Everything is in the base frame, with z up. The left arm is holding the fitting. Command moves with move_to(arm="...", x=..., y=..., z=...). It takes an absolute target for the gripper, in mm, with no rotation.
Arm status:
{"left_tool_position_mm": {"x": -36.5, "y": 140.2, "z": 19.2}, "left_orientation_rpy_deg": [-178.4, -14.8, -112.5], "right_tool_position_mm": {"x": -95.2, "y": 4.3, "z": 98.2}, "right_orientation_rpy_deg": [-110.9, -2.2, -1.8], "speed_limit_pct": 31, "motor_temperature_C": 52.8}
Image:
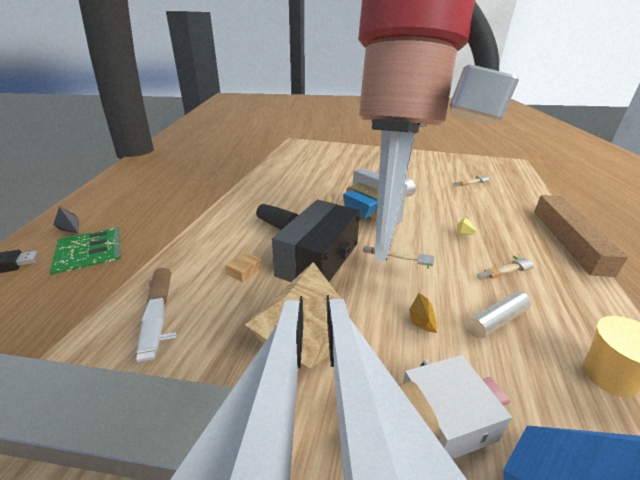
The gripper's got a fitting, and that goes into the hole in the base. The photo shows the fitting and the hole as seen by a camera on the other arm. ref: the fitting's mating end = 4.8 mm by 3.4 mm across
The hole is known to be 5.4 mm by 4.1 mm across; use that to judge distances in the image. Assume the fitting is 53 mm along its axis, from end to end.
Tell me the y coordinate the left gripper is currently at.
140.2
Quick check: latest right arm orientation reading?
[-110.9, -2.2, -1.8]
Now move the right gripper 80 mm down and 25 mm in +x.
move_to(arm="right", x=-70.2, y=4.3, z=18.2)
